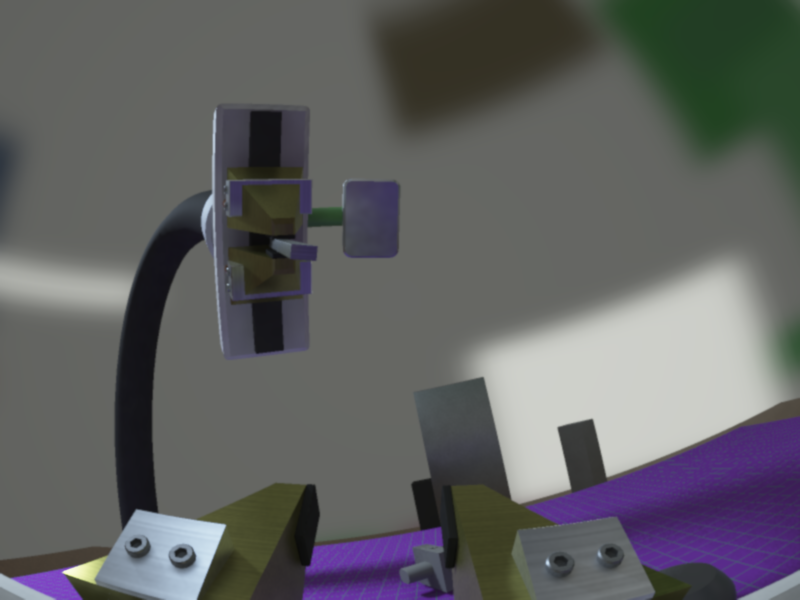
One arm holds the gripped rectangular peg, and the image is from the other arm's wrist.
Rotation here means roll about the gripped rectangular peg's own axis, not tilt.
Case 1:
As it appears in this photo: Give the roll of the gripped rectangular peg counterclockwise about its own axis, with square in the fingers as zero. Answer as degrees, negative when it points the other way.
-7
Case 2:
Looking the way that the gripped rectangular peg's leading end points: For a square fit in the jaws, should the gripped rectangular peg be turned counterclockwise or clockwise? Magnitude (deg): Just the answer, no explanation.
Clockwise, 7°
